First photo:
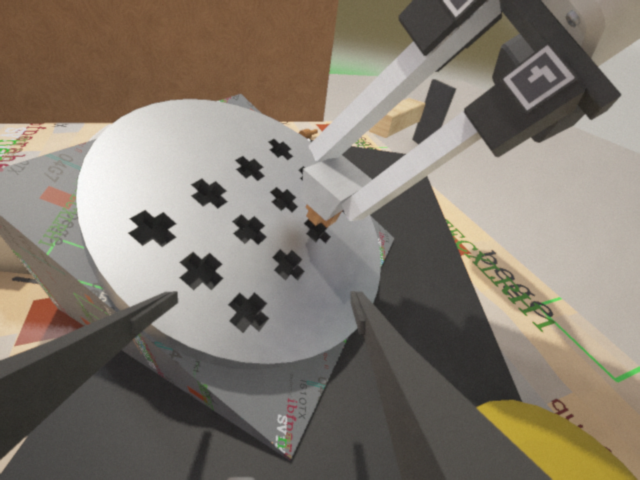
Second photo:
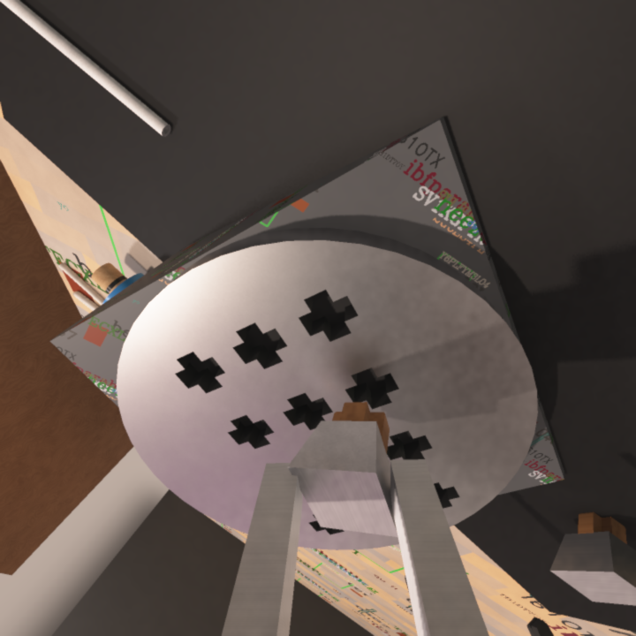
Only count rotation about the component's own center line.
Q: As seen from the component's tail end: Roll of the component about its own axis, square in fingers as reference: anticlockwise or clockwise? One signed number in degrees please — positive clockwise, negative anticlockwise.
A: -13
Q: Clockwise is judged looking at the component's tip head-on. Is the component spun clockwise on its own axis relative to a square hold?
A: Yes
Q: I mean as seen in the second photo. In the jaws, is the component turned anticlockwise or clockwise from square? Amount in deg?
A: Anticlockwise, 13°
